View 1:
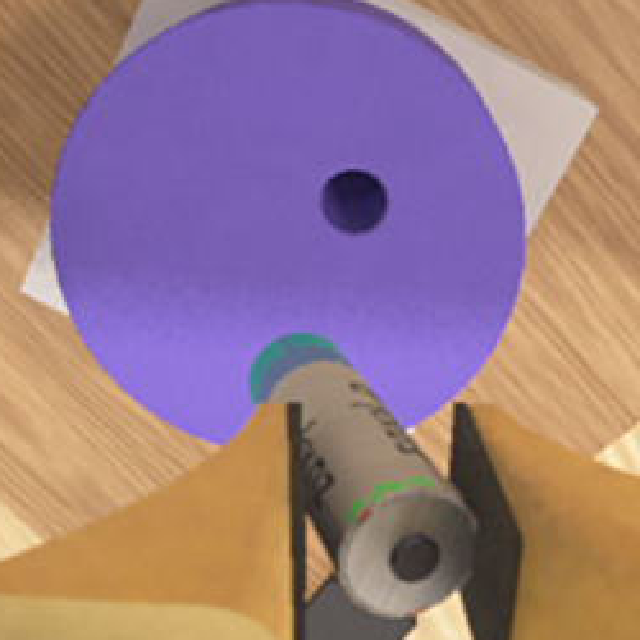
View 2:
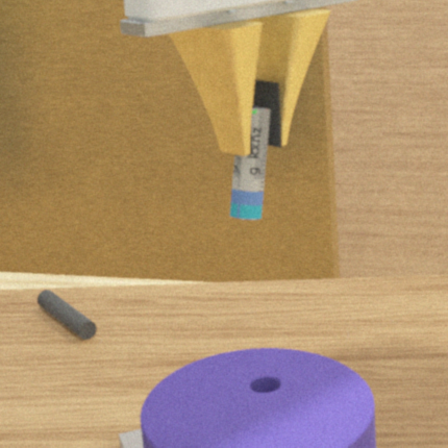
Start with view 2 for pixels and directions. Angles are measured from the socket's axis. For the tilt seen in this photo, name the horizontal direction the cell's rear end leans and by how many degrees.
Right, 8.9°

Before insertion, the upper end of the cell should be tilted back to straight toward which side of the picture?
Left

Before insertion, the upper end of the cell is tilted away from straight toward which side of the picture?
Right

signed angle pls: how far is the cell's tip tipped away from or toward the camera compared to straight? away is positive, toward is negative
-15.8°

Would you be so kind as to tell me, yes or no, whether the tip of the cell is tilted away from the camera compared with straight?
No

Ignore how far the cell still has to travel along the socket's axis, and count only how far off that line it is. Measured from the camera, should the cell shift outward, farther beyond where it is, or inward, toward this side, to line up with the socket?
Outward

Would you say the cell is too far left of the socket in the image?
Yes

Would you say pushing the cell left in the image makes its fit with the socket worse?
Yes

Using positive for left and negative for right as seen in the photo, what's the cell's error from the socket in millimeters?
+3 mm
